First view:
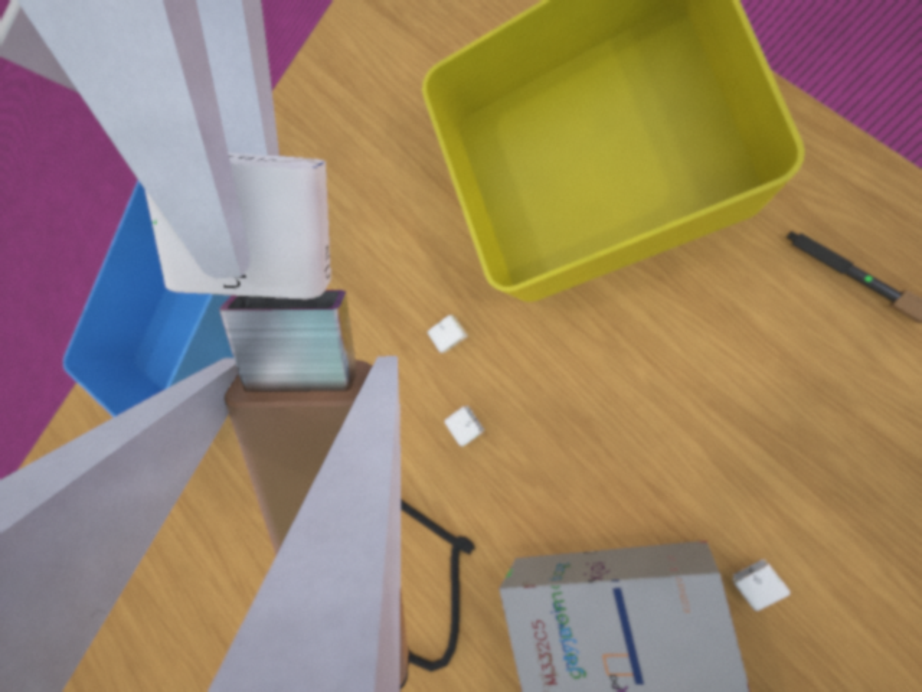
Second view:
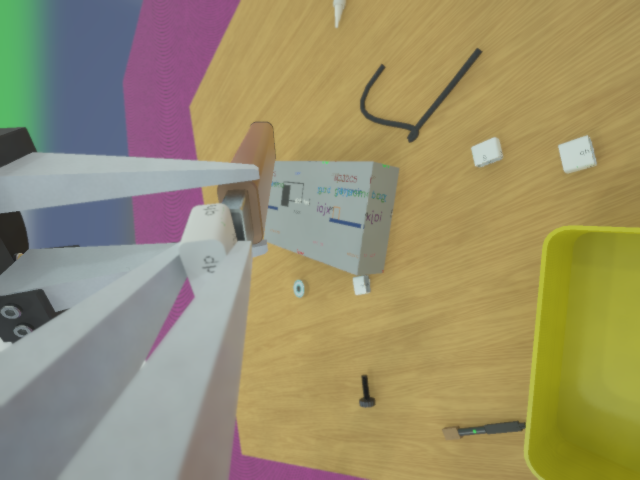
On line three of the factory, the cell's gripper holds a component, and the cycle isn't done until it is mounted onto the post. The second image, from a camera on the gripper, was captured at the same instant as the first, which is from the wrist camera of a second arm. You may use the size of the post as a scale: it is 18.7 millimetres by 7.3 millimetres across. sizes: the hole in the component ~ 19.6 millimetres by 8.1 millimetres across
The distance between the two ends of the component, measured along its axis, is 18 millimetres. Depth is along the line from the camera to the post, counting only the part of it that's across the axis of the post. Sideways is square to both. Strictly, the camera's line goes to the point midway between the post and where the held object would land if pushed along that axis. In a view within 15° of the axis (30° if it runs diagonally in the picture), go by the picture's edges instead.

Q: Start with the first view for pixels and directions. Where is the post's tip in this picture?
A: [284, 299]
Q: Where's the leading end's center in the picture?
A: [253, 283]
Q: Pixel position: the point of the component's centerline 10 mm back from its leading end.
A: [244, 215]
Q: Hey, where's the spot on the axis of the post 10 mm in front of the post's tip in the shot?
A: [271, 239]
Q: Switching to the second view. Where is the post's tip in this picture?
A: [234, 236]
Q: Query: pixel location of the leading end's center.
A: [217, 236]
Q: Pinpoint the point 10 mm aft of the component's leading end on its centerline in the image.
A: [213, 257]
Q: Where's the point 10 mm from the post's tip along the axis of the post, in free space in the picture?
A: [228, 254]
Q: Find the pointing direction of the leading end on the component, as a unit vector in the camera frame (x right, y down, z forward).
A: [-0.14, -0.57, 0.81]
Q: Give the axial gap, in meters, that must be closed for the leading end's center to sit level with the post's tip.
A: 0.0045 m
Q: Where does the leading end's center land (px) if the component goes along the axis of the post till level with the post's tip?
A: [220, 229]
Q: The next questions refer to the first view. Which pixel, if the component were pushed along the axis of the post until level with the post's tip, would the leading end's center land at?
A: [259, 310]
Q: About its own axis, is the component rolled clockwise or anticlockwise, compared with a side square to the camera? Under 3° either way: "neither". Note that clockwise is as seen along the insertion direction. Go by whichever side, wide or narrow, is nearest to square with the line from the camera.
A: Clockwise
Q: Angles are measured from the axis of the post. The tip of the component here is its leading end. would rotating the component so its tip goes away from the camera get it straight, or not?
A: yes
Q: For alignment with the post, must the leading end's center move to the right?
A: Yes
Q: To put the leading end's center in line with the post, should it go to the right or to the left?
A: Right
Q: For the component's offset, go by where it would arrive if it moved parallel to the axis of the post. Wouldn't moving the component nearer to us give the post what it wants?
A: No
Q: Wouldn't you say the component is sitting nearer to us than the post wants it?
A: Yes
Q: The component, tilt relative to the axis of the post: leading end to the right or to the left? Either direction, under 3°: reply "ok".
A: Left
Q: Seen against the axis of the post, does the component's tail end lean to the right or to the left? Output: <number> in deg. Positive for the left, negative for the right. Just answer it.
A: -6
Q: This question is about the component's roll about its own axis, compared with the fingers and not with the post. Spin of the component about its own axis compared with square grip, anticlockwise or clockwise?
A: Anticlockwise
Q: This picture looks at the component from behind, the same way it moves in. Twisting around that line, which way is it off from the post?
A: Counterclockwise.
